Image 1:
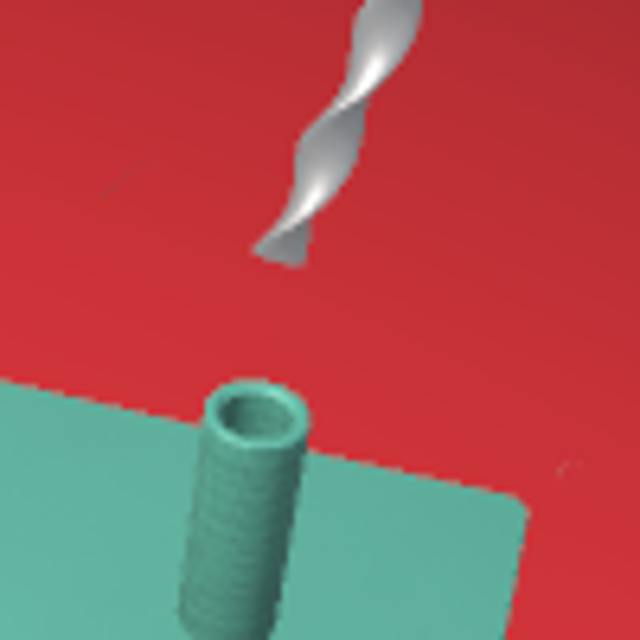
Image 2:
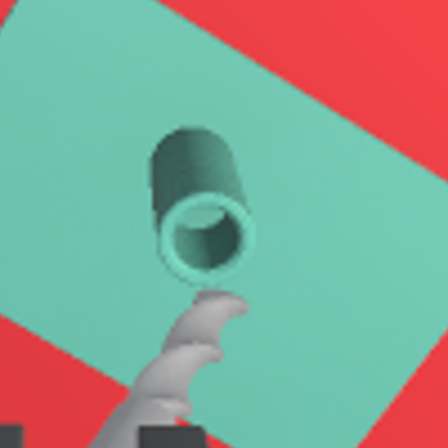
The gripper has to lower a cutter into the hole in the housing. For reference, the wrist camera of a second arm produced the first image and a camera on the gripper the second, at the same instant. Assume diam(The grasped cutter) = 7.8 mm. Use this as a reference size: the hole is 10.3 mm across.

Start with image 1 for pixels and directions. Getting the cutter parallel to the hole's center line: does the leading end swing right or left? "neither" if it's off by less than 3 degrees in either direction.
Right
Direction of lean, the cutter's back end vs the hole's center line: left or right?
Right
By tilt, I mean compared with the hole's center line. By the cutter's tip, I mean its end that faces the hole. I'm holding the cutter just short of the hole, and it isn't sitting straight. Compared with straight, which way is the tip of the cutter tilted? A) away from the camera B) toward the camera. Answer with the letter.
B
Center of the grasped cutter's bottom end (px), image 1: (278, 255)
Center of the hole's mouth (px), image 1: (258, 412)
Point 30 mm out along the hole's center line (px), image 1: (283, 238)
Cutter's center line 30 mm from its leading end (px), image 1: (364, 71)
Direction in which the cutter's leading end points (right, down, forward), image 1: [-0.31, 0.80, 0.51]
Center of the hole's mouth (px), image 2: (206, 240)
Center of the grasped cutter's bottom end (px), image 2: (222, 302)
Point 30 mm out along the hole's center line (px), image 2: (219, 311)
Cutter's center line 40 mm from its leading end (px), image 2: (158, 404)
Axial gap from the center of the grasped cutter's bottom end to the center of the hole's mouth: 2.75 cm
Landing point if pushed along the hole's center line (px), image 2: (209, 238)
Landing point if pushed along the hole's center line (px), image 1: (255, 414)
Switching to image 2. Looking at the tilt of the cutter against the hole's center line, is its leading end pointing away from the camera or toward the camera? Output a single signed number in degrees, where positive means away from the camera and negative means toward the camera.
+6
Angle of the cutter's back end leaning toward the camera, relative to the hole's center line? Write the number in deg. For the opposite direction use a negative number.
+6
